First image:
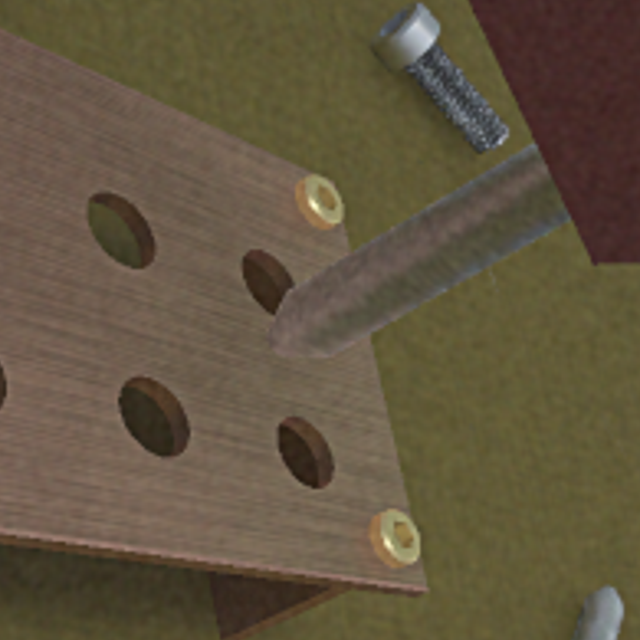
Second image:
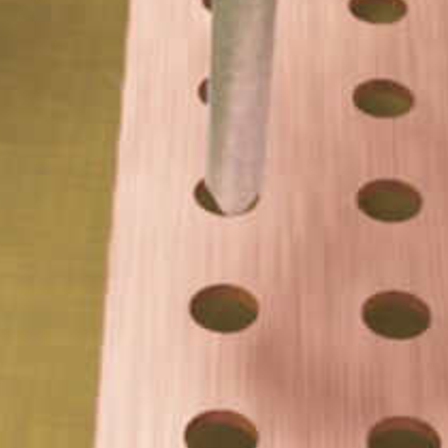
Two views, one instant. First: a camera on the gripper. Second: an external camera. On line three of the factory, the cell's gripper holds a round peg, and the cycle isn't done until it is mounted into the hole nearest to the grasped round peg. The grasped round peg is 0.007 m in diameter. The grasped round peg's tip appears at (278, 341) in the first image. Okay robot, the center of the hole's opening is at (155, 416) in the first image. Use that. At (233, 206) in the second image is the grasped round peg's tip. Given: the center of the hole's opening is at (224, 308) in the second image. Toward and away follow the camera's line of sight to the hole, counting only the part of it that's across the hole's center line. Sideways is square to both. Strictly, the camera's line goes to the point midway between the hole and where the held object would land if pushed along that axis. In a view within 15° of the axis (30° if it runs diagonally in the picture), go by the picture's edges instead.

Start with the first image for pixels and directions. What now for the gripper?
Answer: It's lined up and straight, so push it straight in.
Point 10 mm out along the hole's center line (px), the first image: (227, 375)
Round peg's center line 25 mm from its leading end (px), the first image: (487, 219)
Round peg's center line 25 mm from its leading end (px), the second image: (243, 33)
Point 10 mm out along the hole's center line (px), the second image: (227, 247)
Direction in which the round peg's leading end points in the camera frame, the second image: [-0.05, 0.72, 0.69]
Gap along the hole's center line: 17 mm
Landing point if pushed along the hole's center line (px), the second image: (227, 309)
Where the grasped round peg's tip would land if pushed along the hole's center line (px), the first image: (155, 412)

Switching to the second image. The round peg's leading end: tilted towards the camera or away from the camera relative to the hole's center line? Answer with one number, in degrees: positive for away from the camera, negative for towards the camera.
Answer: 0

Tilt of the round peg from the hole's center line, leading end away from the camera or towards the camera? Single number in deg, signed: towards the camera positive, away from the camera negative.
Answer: 0
